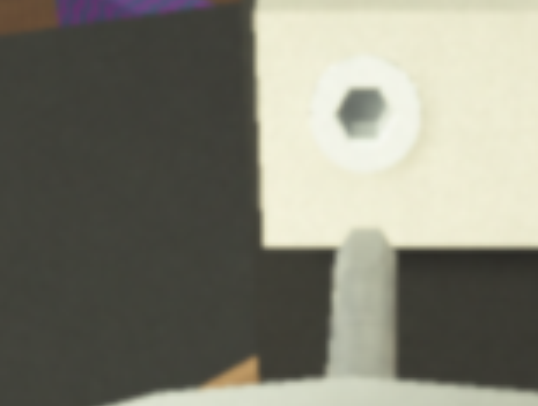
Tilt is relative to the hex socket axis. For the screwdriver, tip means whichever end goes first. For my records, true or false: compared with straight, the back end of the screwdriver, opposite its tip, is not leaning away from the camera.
False

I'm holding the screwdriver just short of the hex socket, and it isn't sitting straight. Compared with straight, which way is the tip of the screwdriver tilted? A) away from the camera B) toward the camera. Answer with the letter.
B

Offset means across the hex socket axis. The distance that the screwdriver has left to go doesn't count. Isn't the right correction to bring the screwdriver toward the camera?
Yes

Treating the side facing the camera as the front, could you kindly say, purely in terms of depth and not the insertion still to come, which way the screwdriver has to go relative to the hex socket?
Toward the front

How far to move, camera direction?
3.3 mm toward the camera.
